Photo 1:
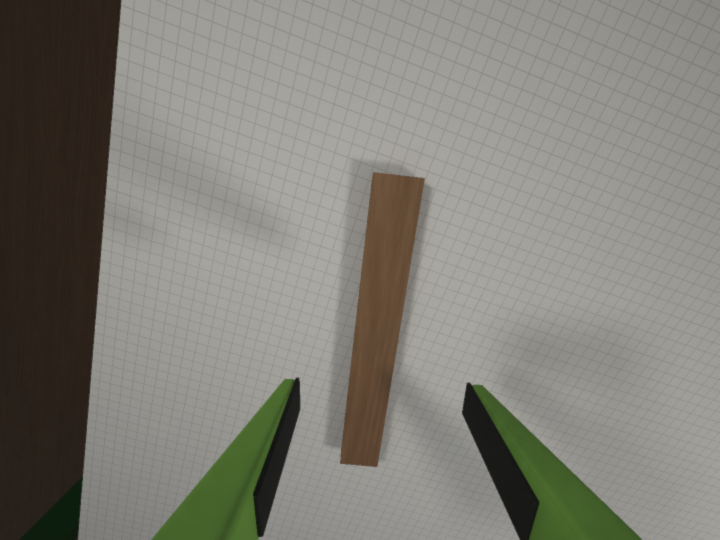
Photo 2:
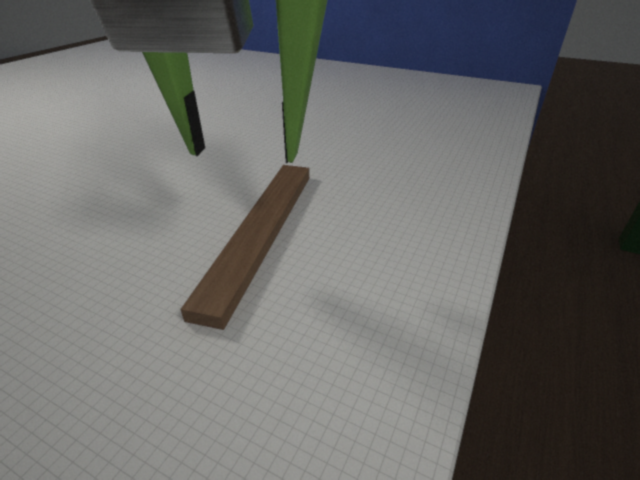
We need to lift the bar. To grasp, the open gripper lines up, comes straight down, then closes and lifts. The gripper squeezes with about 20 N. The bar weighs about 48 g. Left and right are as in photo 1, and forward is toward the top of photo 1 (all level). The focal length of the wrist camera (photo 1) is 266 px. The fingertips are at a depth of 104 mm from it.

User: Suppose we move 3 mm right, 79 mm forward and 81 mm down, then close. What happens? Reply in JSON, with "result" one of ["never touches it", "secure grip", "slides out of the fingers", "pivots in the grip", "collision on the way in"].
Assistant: {"result": "secure grip"}

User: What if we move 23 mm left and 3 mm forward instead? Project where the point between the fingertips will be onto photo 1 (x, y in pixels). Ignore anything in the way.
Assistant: (323, 388)

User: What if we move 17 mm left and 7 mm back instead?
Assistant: (339, 409)

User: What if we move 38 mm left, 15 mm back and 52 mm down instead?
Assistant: (312, 352)

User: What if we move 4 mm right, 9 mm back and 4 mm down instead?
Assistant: (391, 406)
